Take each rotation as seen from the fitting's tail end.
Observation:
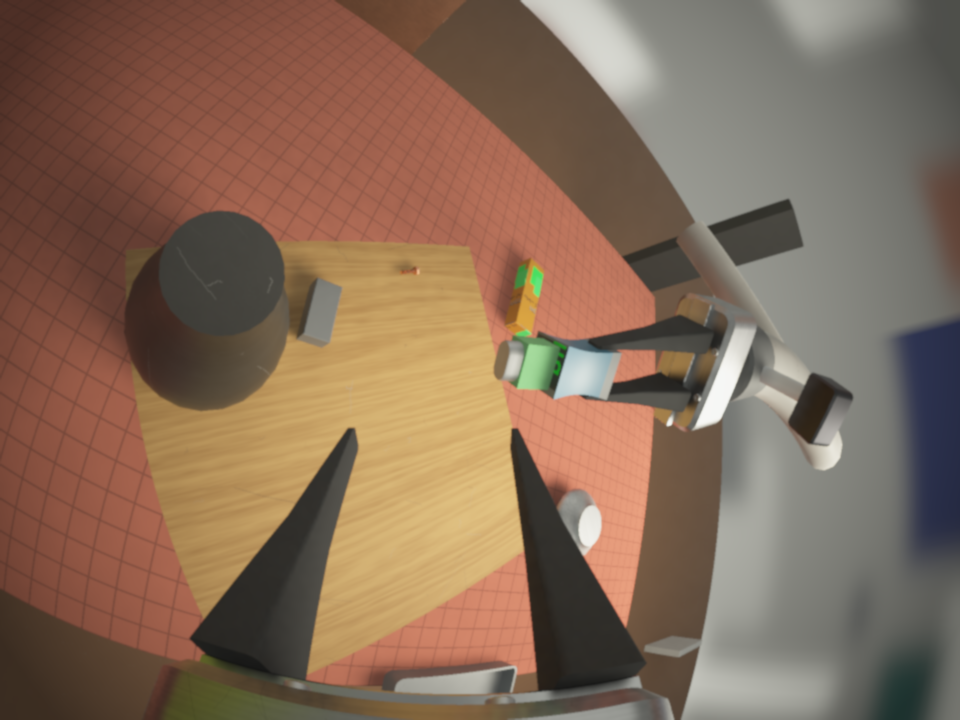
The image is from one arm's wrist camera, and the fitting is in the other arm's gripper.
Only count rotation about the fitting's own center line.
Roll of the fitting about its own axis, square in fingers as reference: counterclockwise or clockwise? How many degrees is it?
5 degrees clockwise
